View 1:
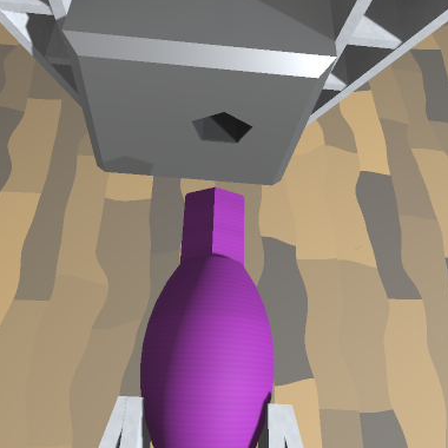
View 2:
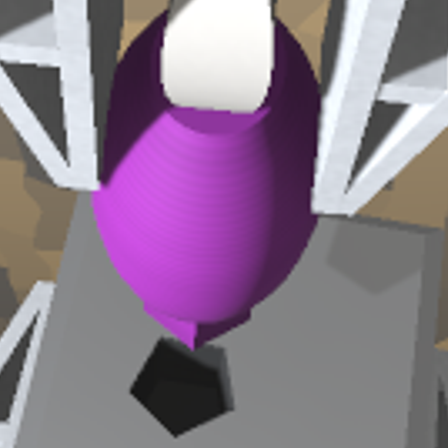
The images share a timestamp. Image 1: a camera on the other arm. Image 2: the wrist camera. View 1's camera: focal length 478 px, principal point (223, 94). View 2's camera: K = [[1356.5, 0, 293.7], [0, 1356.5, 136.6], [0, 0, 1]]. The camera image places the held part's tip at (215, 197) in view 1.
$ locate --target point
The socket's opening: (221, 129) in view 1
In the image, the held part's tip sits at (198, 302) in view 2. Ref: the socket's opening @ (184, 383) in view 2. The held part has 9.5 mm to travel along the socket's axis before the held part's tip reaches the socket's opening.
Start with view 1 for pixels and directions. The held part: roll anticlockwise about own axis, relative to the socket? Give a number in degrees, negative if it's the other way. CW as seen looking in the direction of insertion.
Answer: +5
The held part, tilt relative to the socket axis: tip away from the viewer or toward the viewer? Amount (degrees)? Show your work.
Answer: If it were straight, the held part would be seen about 67° from end-on
It's seen about 70° from end-on
Its back end leans 70 - 67 = 3° away from the viewer, so its tip points toward the viewer
Final answer: 3° toward
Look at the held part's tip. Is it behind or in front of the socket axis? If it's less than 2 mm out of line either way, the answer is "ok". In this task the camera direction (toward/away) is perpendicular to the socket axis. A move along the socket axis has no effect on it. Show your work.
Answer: View 1: tip at (215, 197), socket at (221, 129)
View 2: tip at (198, 302), socket at (184, 383)
Let g be the gap along the axis, d the offset away from view 1's camera, and s the offset to the right in view 1
s ≈ -0.4 mm
In view 1 it looks 9.8 mm out along the axis: 0.85 g + 0.52 d = 9.8
In view 2 it looks 6.4 mm out along the axis: 0.36 g + 0.93 d + 0.02 s = 6.4
Solving: g = 9.6 mm, d = 3.2 mm
Final answer: behind
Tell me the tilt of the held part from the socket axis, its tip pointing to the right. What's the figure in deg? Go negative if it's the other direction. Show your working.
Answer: Tip at (215, 197)
20 mm back along its center line: (208, 356)
If it were straight, that would be at (206, 355)
The difference has a component of 1.9 px to the right
At about 8.32 px/mm, that's 1.9 / 8.32 = 0.2 mm
Its back end leans asin(0.2 / 20) = 1° that way, so its tip points to the left
Final answer: -1
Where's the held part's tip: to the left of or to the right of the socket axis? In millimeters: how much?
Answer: 0.4 mm left
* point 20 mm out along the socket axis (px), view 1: (214, 266)
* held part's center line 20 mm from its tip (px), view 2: (210, 163)
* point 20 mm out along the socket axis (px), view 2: (194, 283)
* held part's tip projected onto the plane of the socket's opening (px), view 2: (193, 348)
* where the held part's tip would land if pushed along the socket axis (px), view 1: (218, 139)
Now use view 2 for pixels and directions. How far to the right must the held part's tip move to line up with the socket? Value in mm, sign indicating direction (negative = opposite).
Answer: -0.4
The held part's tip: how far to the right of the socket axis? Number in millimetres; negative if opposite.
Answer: +0.4
